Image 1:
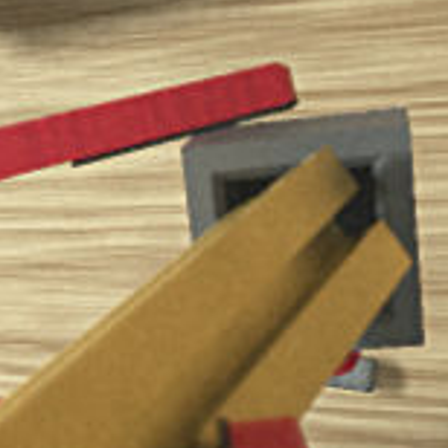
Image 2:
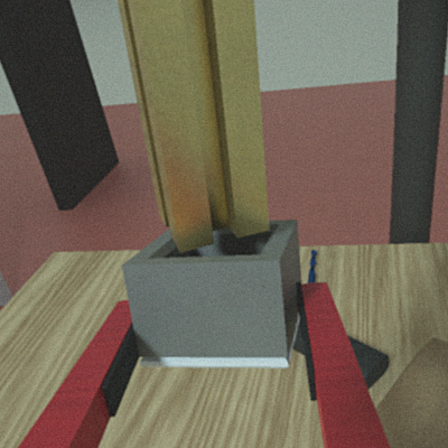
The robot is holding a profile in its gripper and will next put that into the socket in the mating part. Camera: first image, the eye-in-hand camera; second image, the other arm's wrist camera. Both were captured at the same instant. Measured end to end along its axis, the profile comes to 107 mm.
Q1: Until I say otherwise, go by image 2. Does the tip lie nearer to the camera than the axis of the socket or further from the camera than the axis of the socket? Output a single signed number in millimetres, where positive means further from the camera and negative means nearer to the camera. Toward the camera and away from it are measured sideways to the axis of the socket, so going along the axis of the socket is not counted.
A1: 2.1
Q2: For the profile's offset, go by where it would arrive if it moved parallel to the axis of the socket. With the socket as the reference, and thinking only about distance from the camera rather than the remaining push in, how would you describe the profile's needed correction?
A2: Closer to the camera
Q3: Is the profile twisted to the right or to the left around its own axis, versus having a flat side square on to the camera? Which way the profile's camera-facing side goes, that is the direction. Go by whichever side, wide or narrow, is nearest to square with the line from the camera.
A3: Right
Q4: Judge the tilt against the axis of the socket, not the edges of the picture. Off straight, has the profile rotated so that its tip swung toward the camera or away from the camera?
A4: Away from the camera
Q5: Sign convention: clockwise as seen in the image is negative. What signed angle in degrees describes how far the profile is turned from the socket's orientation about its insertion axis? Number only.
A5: 31.0
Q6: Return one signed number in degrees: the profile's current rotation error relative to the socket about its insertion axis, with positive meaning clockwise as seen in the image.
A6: -31.0
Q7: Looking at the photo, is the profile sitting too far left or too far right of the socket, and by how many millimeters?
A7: Too far left, 1.0 mm
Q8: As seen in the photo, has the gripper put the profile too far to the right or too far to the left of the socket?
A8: It has put it too far to the left.
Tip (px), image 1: (313, 241)
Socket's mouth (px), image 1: (303, 247)
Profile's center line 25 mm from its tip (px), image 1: (259, 297)
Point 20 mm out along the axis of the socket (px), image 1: (296, 279)
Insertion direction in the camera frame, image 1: [0.18, -0.30, 0.94]
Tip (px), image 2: (211, 221)
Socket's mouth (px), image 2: (218, 239)
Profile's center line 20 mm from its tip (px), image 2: (200, 135)
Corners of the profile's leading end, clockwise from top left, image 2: (158, 214), (238, 196), (269, 229), (180, 252)
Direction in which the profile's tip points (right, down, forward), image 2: [0.07, 0.84, 0.54]
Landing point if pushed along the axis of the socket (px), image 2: (213, 238)
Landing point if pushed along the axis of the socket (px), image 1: (314, 235)
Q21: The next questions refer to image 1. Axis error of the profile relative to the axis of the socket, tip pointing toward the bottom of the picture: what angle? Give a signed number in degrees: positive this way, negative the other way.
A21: -5.3
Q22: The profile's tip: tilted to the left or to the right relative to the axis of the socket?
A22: Right
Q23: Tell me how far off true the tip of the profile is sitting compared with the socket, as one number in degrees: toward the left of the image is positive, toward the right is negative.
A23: -13.1°
